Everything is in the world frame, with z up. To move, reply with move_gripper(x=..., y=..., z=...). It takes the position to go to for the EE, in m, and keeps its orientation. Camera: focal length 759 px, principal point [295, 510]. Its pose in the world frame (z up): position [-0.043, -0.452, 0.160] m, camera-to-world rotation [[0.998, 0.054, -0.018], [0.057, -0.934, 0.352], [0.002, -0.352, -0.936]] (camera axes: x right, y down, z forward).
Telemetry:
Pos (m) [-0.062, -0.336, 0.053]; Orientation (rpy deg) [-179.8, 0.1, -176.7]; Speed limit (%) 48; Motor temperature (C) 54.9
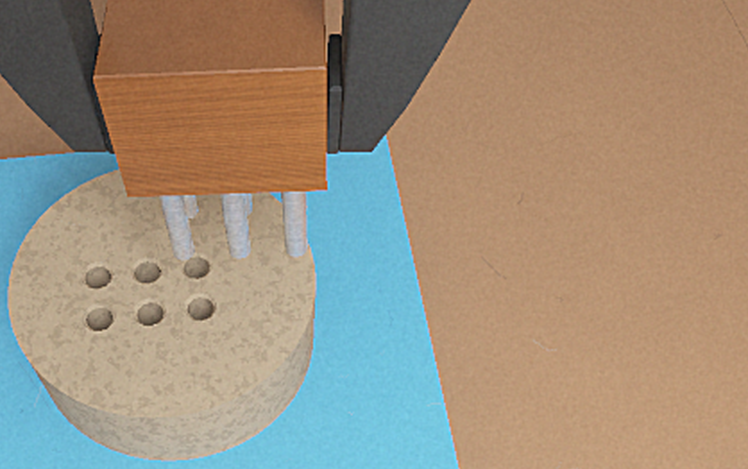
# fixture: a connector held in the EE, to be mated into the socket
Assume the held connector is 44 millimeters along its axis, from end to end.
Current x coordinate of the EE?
-0.062 m
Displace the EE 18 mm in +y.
move_gripper(x=-0.062, y=-0.318, z=0.053)
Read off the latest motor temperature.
54.9 C
